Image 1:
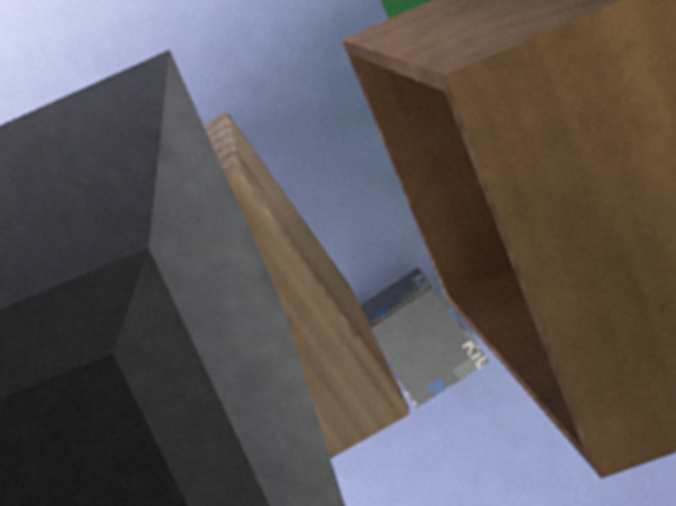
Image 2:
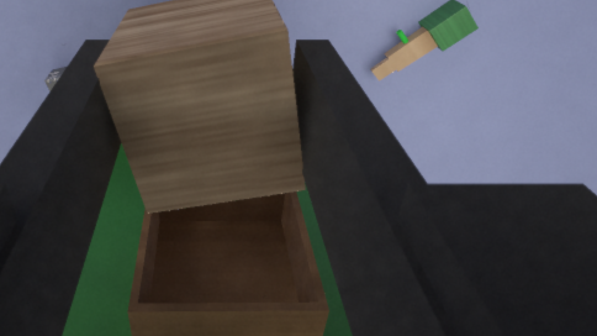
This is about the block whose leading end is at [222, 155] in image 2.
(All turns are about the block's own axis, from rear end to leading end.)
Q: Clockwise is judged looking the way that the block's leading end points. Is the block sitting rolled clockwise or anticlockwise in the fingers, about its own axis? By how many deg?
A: 0°
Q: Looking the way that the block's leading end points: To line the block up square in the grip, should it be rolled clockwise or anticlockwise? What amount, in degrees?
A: 0°
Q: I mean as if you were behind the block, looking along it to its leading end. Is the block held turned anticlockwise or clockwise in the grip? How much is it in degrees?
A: 0°
